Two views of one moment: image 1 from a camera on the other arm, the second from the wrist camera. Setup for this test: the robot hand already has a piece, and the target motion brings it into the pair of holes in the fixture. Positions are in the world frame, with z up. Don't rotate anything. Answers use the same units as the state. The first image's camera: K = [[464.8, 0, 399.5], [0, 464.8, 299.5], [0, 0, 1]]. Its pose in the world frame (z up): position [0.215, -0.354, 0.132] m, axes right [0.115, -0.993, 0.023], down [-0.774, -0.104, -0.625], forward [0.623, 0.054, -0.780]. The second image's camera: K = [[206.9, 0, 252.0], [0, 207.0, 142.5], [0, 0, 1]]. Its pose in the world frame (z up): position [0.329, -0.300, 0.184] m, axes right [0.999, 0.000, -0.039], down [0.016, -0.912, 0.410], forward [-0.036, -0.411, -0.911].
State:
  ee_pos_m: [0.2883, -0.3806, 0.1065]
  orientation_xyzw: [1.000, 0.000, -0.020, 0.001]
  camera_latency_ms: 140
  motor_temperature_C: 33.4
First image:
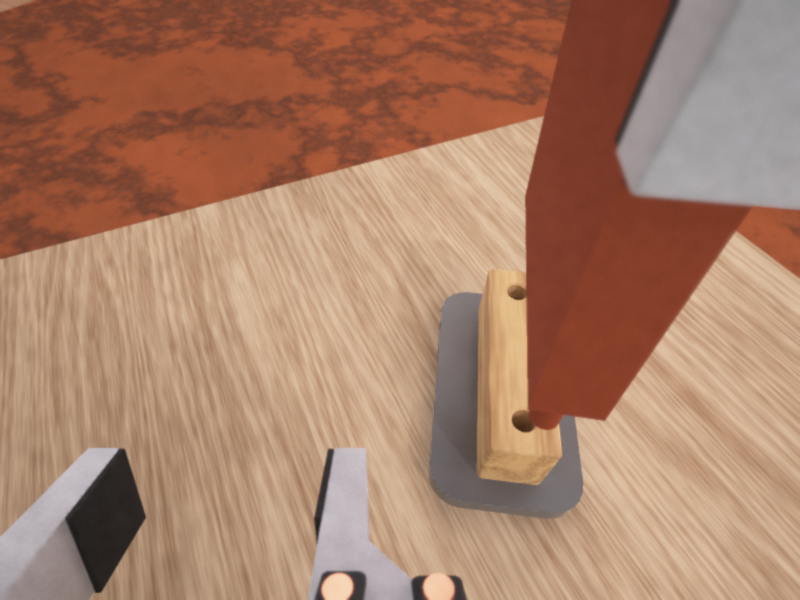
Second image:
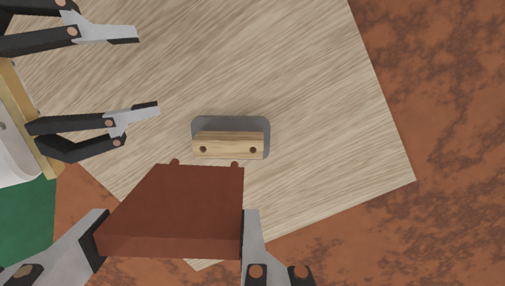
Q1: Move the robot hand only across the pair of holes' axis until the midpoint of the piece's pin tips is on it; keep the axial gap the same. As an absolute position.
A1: [0.3020, -0.3829, 0.1065]
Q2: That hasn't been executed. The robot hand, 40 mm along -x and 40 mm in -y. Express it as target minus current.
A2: [-0.0400, -0.0400, 0.0000]
